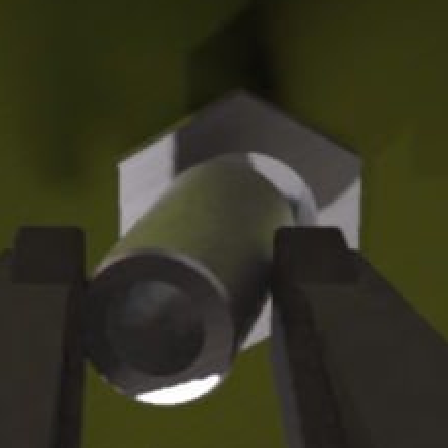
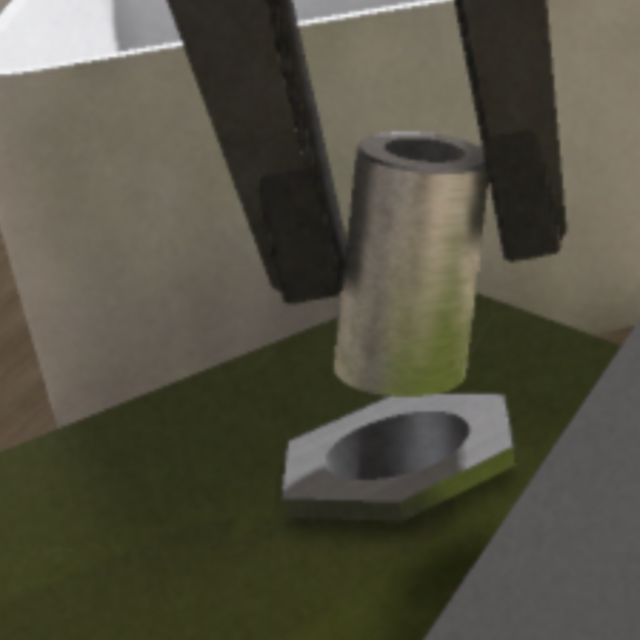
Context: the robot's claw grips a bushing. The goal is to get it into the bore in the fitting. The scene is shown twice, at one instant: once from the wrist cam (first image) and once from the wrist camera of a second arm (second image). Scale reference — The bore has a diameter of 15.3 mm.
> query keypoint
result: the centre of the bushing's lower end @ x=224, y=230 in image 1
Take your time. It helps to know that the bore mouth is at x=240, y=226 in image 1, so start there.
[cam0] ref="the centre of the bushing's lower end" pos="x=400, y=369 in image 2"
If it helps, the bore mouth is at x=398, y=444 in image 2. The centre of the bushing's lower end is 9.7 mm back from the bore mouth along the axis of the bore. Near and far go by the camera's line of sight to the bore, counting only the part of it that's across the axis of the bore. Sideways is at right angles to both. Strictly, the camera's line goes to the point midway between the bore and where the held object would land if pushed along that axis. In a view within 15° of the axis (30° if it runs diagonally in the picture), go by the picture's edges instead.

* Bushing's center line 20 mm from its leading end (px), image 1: x=168, y=309
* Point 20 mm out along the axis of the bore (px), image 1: x=256, y=306
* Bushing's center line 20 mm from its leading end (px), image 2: x=420, y=188
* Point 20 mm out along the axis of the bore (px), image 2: x=360, y=272
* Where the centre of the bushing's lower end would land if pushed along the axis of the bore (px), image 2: x=418, y=452
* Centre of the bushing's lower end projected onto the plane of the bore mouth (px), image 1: x=218, y=196
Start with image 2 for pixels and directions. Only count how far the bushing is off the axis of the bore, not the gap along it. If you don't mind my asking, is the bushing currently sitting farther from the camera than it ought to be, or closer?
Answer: closer
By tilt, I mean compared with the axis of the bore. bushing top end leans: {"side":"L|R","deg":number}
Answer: {"side":"R","deg":16}
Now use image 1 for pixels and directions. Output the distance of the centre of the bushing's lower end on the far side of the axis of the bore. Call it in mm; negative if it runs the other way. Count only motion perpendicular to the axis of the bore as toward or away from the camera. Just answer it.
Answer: -3.5
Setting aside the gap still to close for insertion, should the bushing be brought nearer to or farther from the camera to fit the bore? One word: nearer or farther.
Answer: farther
